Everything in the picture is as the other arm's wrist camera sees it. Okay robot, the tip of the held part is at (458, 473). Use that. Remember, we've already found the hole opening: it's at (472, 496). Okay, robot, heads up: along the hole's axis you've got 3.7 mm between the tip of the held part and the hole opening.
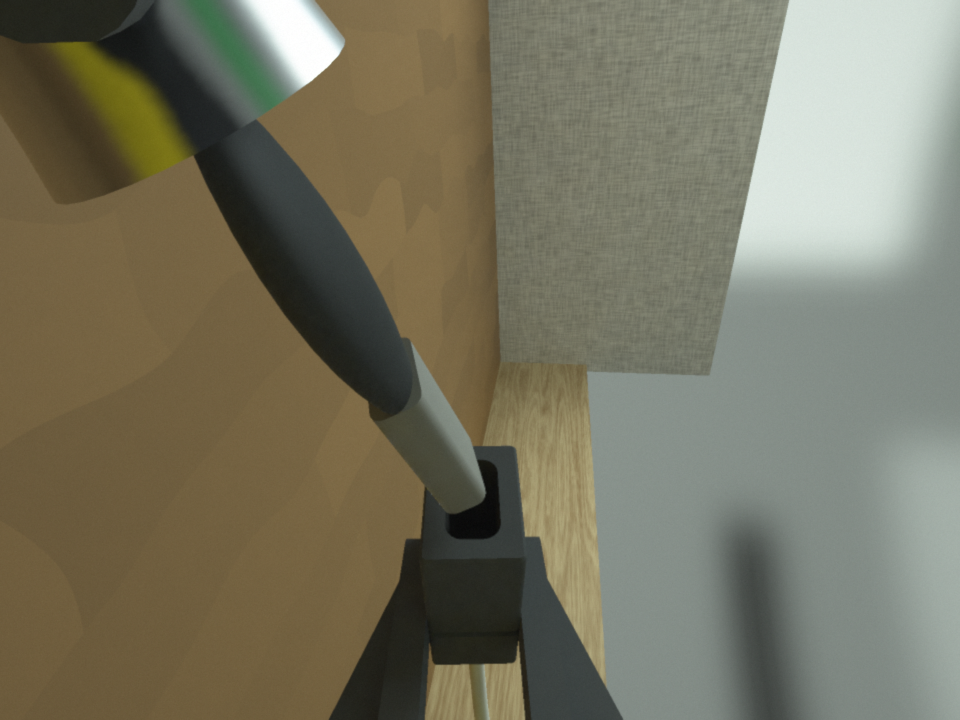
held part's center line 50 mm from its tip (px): (226, 137)
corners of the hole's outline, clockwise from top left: (447, 460), (497, 459), (501, 538), (443, 539)
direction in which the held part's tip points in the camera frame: [0.33, 0.67, 0.66]
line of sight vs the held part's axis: 39°
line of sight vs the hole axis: 38°
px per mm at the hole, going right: 6.9
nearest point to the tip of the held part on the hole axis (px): (472, 480)
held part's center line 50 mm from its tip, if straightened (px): (444, 77)
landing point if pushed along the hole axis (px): (459, 490)

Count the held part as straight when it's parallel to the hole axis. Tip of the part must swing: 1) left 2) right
1

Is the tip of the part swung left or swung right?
It's swung right.

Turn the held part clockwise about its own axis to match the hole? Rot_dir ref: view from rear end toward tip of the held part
yes

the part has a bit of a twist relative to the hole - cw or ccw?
ccw

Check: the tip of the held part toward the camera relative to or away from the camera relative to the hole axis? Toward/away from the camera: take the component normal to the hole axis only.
away

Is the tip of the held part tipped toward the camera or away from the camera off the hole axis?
away

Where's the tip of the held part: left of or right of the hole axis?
left

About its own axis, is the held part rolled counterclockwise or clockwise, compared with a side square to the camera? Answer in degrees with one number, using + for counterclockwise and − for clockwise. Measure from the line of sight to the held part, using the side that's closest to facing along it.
-16
